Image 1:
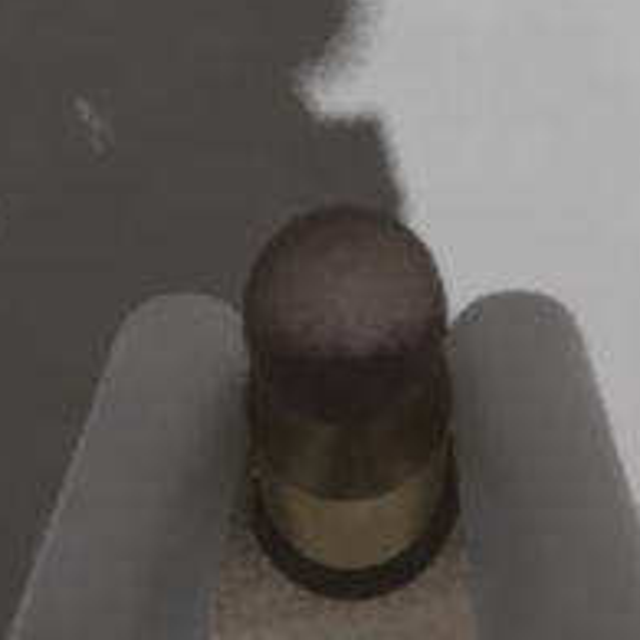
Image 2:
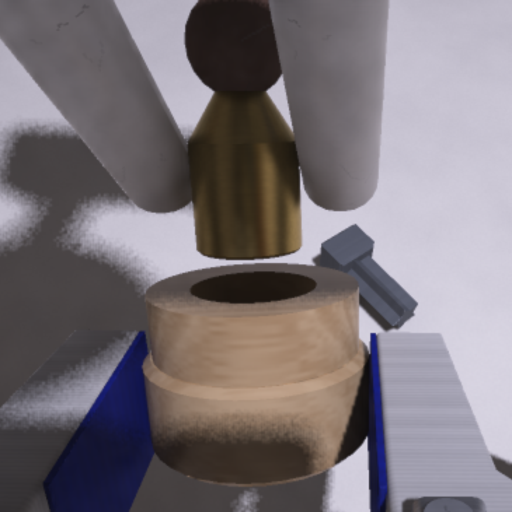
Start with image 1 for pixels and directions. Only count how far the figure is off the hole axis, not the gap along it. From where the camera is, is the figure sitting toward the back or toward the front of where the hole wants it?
front
